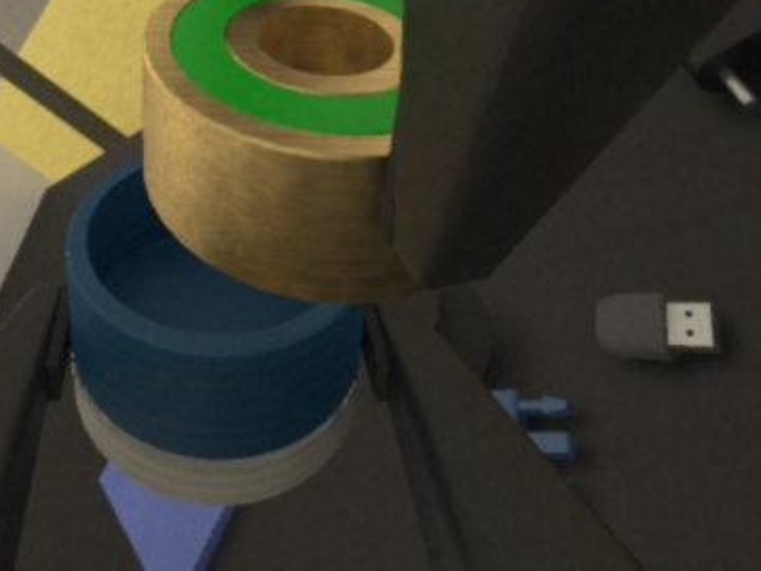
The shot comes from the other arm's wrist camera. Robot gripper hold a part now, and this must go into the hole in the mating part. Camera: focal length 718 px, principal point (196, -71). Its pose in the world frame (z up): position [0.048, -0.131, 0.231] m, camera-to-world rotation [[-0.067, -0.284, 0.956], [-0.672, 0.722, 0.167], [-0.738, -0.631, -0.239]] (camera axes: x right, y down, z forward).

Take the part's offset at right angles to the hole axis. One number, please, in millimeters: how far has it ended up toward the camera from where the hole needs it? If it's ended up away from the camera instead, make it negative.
+16.8 mm
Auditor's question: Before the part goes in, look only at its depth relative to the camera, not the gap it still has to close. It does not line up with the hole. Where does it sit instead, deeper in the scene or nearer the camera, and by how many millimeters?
Nearer the camera, 16.8 mm
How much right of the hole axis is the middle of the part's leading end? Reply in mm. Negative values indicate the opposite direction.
10.9
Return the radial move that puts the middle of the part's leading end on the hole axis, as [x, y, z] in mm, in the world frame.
[18.4, 5.4, 5.9]
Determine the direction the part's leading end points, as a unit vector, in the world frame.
[0.09, 0.74, -0.66]
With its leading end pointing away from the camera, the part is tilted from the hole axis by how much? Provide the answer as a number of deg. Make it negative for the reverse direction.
5
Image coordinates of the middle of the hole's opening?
(216, 227)
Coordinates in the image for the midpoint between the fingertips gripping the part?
(323, 98)
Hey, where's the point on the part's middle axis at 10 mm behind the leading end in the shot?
(319, 77)
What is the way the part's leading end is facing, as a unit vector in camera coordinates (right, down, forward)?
[-0.02, 0.93, 0.37]
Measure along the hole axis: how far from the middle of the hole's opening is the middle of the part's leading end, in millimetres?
22.7 mm
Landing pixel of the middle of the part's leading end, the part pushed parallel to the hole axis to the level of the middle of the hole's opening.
(302, 335)
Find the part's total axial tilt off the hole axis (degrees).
5
